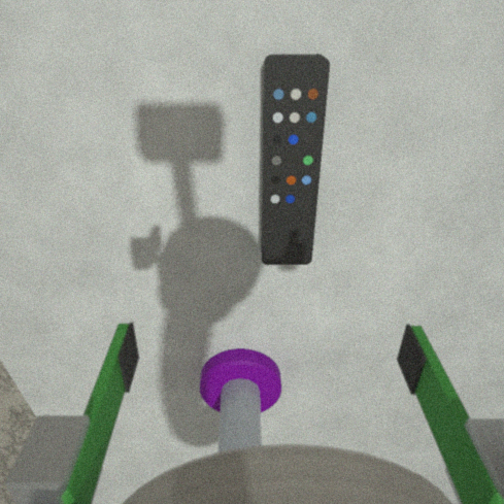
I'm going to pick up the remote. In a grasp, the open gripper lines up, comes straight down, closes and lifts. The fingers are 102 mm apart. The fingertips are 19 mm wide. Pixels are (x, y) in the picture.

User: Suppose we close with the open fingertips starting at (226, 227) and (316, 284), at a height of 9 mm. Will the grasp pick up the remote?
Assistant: No
